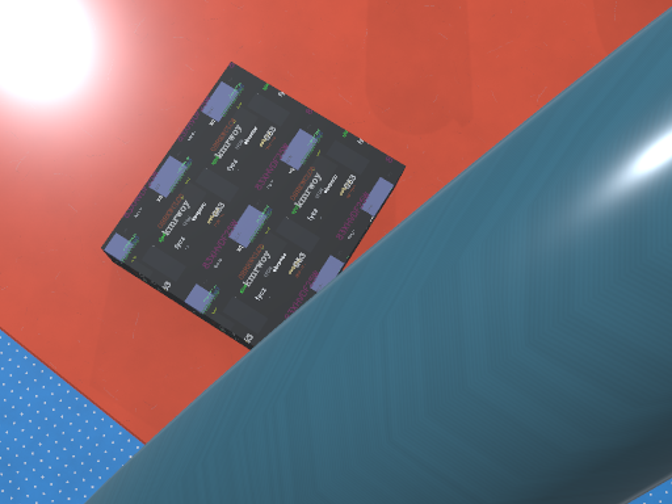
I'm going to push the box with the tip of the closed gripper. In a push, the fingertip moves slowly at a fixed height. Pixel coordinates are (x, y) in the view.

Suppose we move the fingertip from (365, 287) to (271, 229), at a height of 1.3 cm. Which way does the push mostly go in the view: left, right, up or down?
left

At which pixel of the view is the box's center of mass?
(255, 215)

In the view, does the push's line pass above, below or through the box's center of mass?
Through it

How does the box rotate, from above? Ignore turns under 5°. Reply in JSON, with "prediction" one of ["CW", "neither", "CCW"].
{"prediction": "neither"}
